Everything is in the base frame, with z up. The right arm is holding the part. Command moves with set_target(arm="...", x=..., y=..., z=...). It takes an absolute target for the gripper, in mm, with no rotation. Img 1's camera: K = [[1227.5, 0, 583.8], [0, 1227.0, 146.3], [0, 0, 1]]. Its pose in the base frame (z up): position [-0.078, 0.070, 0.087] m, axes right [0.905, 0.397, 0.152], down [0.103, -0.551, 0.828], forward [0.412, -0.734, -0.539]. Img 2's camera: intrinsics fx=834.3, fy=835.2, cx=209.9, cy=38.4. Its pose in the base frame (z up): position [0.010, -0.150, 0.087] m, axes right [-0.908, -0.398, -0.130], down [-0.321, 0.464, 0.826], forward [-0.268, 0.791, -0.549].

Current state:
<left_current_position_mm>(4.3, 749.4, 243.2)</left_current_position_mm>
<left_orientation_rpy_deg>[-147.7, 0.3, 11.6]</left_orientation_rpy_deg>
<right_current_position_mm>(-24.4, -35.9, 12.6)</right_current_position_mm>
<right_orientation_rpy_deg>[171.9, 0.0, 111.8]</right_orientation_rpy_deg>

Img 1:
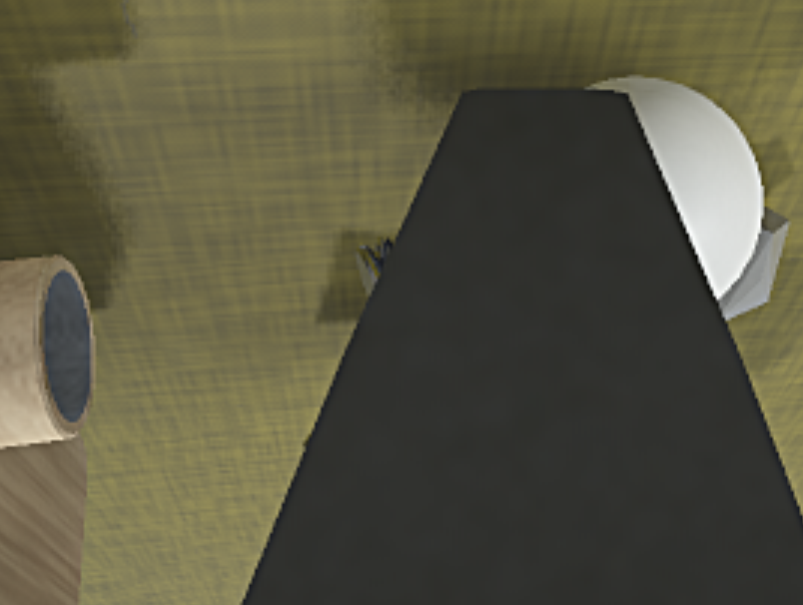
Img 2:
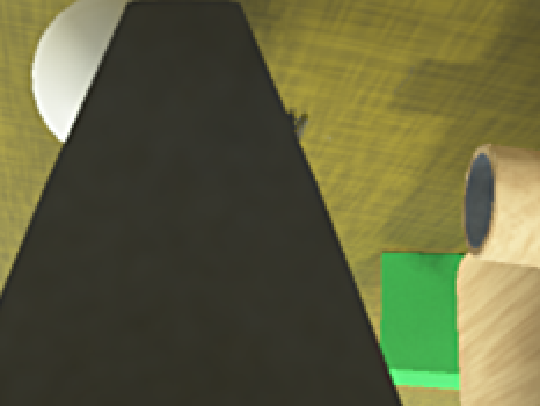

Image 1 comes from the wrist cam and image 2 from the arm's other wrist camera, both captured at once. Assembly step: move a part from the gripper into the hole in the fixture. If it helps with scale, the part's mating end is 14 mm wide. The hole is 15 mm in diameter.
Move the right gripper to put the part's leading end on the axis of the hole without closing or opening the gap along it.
set_target(arm="right", x=-25.7, y=-32.5, z=14.5)
